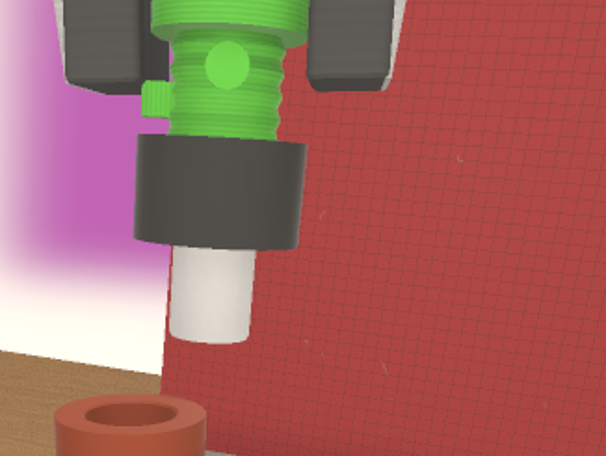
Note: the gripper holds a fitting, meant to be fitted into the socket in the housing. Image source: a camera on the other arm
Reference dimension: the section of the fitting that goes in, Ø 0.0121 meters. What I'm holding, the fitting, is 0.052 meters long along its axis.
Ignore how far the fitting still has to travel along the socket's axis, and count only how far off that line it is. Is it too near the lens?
No
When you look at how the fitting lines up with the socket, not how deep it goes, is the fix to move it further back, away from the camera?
No
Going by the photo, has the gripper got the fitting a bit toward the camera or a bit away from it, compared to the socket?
A bit away from the camera, 12.5 mm.
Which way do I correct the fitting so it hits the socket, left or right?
left
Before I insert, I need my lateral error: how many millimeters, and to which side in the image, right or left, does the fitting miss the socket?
11.5 mm, right
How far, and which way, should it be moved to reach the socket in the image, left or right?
11.5 mm left
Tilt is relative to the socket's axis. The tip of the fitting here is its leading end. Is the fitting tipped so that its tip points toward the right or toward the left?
Its tip points toward the left.
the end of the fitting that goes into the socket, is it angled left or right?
left
